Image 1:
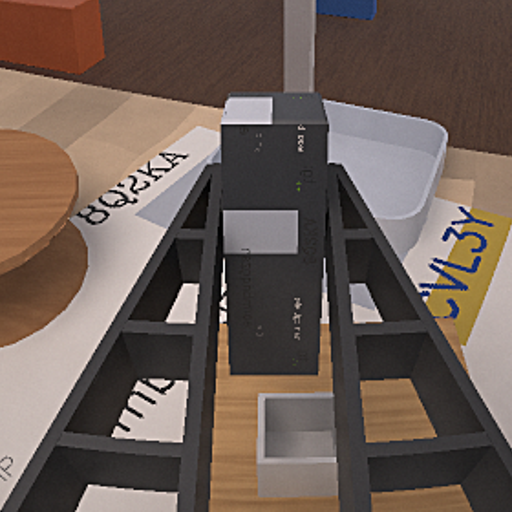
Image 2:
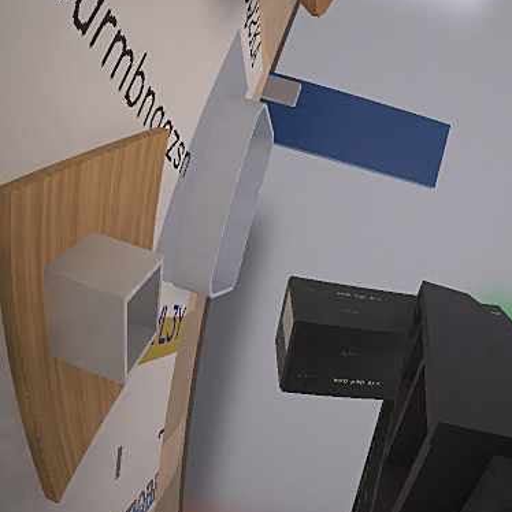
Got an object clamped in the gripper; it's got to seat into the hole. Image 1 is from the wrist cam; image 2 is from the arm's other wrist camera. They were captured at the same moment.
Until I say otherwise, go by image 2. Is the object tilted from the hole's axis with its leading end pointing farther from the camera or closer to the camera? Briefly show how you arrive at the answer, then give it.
Leading end at (283, 331)
30 mm back along its center line: (384, 344)
If it were straight, that would be at (387, 355)
The difference has a component of 3.4 px farther from the camera
At about 0.71 px/mm, that's 3.4 / 0.71 = 4.8 mm
Its back end leans asin(4.8 / 30) = 9° that way, so its leading end points closer to the camera
So: Closer
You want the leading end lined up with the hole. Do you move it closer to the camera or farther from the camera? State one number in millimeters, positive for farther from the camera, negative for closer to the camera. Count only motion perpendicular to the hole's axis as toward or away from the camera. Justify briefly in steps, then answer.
Image 2: leading end at (283, 331), hole at (143, 318)
Image 1: leading end at (273, 350), hole at (301, 426)
Let g be the gap along the axis, d the offset away from image 2's camera, and s the offset downward in image 2
s ≈ -7.4 mm
In image 2 it looks 37.8 mm out along the axis: 0.95 g + 0.31 d + 0.01 s = 37.8
In image 1 it looks 21.5 mm out along the axis: 0.53 g + 0.73 d - 0.43 s = 21.5
Solving: g = 41.5 mm, d = -5.0 mm
So: 5.0
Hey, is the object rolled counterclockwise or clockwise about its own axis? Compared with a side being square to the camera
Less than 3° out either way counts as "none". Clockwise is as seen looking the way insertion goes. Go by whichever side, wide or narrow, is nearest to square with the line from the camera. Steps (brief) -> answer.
Across its leading end, its midline runs from (277, 362) to (290, 298)
Square to the camera, that would run from (279, 370) to (287, 293)
So it's rolled about 34° counterclockwise
So: Counterclockwise
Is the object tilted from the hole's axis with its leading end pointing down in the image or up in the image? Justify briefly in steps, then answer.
Leading end at (283, 331)
30 mm back along its center line: (384, 344)
If it were straight, that would be at (387, 355)
The difference has a component of 11.1 px up in the image
At about 3.4 px/mm, that's 11.1 / 3.4 = 3.3 mm
Its back end leans asin(3.3 / 30) = 6° that way, so its leading end points down in the image
So: Down
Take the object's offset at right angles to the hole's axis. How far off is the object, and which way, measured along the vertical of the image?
7.4 mm toward the top
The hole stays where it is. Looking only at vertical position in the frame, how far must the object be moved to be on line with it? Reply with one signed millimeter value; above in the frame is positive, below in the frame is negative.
-7.4 mm
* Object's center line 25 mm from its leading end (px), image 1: (274, 278)
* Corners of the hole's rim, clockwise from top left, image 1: (264, 398), (336, 397), (341, 456), (263, 457)
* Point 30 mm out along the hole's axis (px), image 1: (304, 374)
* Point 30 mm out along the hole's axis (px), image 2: (239, 347)
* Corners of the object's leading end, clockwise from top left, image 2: (288, 279), (293, 321), (279, 387), (275, 340)
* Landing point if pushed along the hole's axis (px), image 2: (144, 291)
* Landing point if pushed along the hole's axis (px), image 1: (274, 426)
